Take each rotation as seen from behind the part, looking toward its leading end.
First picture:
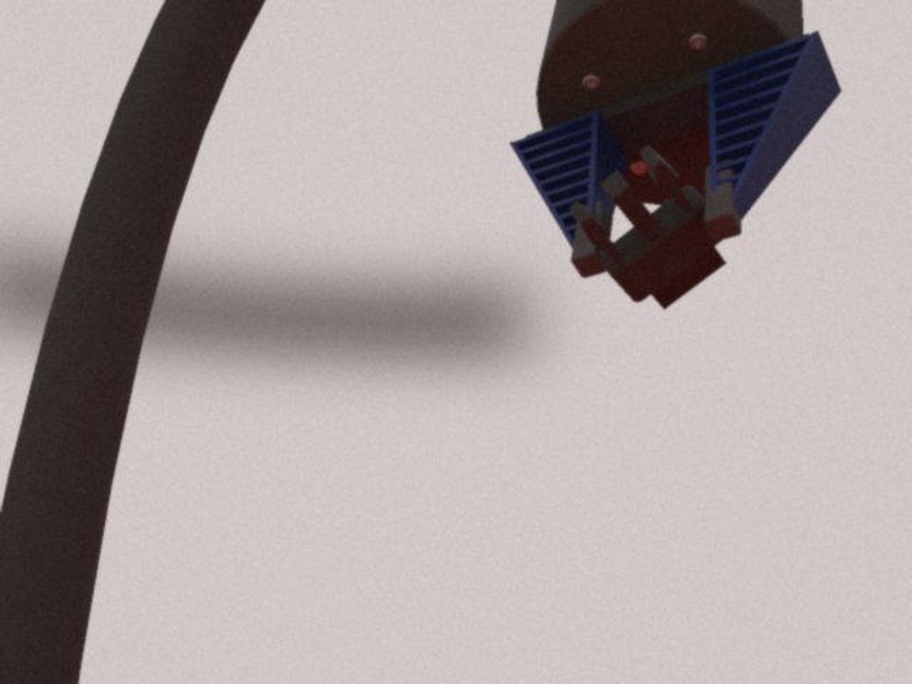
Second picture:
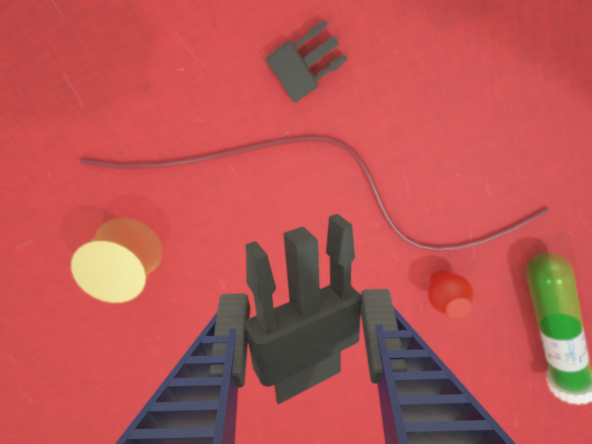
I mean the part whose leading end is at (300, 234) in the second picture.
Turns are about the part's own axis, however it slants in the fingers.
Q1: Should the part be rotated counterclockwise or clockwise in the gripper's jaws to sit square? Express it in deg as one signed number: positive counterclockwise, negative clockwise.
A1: 28
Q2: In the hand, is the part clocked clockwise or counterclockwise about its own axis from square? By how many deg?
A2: 28 degrees clockwise
